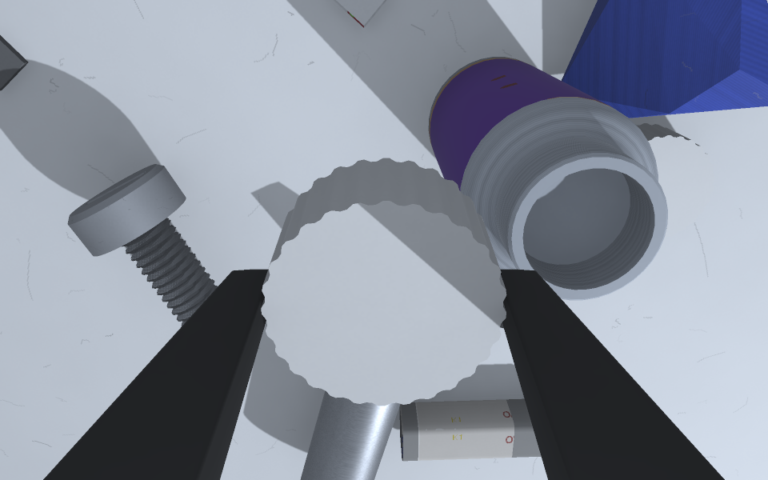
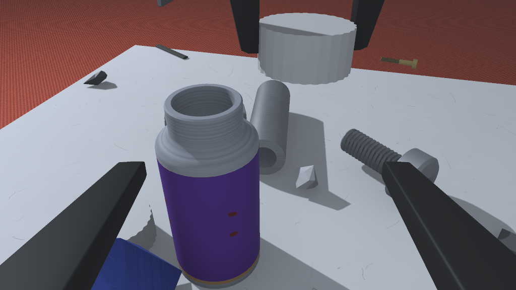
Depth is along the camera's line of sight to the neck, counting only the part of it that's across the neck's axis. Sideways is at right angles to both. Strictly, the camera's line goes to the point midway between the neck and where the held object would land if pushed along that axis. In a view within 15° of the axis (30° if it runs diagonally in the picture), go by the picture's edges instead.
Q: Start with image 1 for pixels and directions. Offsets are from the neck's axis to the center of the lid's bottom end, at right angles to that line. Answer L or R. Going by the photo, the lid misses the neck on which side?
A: L
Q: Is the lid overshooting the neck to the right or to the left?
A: left
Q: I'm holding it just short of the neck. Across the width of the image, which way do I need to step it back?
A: To the right.
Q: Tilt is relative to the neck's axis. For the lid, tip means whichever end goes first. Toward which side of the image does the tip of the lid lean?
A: Right
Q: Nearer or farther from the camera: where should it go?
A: farther
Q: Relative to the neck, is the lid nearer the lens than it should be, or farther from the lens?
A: Nearer
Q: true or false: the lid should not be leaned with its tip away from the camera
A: false
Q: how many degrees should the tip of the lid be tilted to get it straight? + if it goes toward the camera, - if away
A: -2°
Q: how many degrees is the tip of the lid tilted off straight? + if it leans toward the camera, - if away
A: +2°
